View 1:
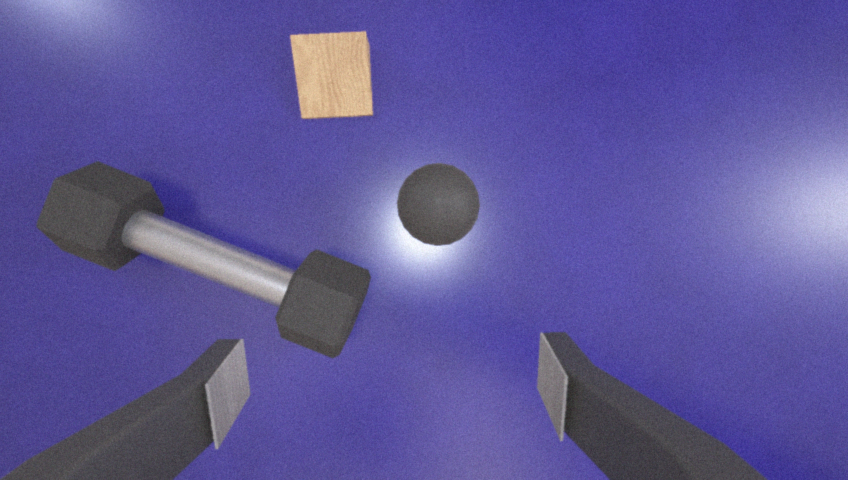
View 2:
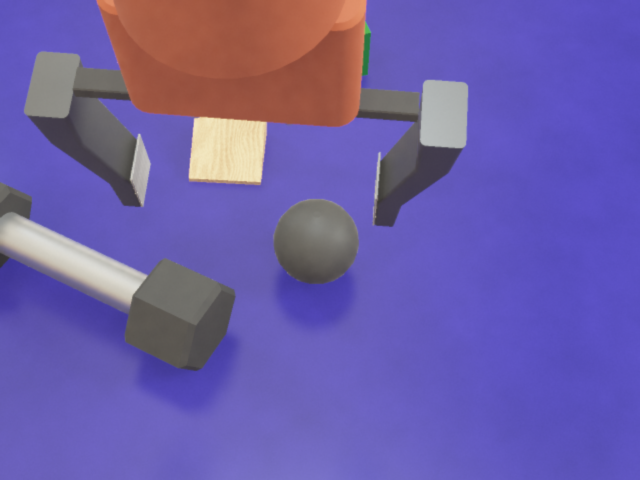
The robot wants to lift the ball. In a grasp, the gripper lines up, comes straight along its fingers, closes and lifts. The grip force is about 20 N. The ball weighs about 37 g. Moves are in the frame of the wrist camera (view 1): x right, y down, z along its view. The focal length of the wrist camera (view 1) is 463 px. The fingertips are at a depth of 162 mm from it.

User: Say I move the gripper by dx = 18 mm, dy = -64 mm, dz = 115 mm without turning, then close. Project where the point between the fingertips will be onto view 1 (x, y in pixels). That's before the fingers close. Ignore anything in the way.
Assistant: [436, 204]

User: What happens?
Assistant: It's held firmly, and lifts cleanly.

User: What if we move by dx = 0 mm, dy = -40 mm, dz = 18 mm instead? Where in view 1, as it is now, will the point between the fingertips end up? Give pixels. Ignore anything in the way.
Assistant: [396, 248]

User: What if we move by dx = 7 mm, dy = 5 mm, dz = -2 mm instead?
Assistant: [411, 381]
